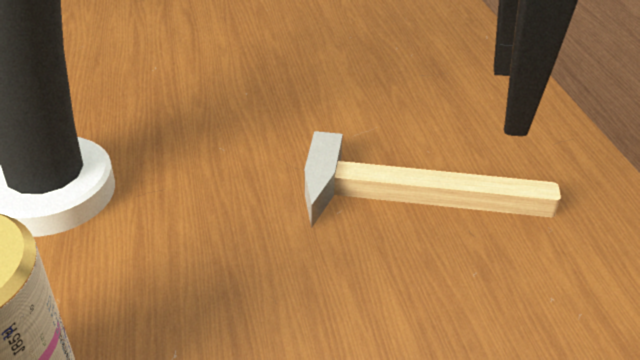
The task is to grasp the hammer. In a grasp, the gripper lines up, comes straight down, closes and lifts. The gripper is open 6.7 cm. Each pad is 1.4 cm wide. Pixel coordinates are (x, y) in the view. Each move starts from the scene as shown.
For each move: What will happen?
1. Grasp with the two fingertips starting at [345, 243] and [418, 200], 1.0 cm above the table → A finger hits the hammer on the way in.
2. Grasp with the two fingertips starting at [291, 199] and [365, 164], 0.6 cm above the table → It's held firmly, and lifts cleanly.
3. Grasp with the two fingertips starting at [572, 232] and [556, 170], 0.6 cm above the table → It slips out as the fingers close.
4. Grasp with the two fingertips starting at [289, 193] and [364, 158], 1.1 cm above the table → It's held firmly, and lifts cleanly.
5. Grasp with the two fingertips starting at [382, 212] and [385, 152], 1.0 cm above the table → It's held firmly, and lifts cleanly.
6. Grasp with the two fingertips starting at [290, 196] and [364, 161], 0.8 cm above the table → It's held firmly, and lifts cleanly.
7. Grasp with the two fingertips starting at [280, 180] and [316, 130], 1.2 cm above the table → It slips out as the fingers close.
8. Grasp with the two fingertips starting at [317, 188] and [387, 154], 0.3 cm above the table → A finger hits the hammer on the way in.
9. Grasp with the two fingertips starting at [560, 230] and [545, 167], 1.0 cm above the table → It swings in the fingers, since they grip too far from its center of mass.
